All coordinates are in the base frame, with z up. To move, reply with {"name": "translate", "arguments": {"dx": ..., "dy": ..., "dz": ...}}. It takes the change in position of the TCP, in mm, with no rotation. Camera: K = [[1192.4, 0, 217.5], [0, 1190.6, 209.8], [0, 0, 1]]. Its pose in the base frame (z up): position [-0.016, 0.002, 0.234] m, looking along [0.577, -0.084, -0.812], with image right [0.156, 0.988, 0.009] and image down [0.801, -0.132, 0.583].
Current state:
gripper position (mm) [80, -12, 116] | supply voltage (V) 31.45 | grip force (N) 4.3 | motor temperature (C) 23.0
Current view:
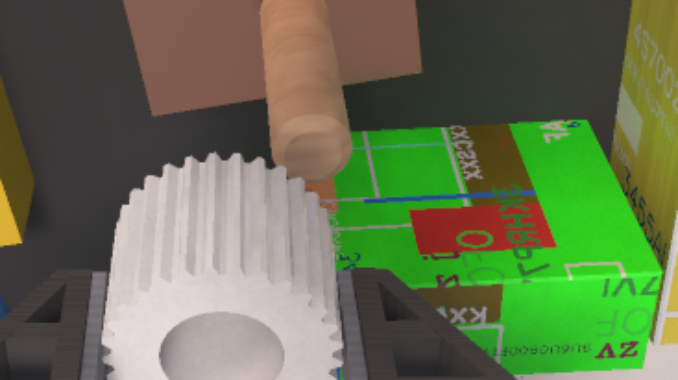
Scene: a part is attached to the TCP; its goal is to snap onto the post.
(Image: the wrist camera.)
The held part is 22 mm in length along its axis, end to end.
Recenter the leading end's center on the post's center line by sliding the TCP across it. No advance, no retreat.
{"name": "translate", "arguments": {"dx": 11, "dy": 13, "dz": 0}}
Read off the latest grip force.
4.3 N
